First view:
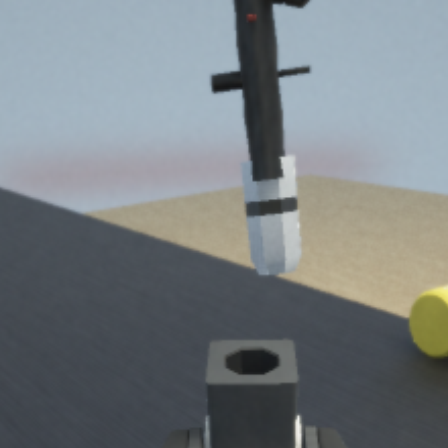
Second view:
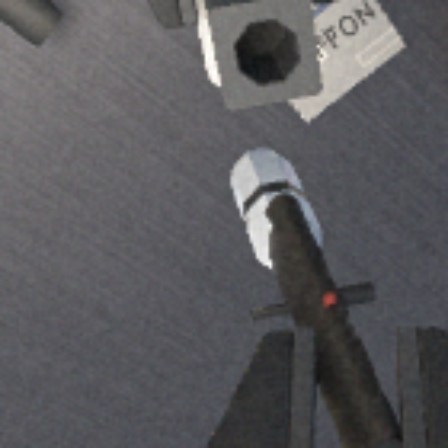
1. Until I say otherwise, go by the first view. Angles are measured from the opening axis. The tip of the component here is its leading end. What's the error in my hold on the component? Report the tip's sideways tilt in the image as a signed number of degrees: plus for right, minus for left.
6°
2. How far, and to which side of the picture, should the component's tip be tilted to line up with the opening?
6° to the left
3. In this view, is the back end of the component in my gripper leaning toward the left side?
Yes
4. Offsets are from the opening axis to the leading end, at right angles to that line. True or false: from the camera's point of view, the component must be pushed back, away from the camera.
False
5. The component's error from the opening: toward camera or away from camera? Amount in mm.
Away from camera, 12.8 mm.
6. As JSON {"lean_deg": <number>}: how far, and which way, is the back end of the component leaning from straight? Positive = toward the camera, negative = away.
{"lean_deg": -13}
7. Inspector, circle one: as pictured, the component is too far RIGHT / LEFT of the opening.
Right
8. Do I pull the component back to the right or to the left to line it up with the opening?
left
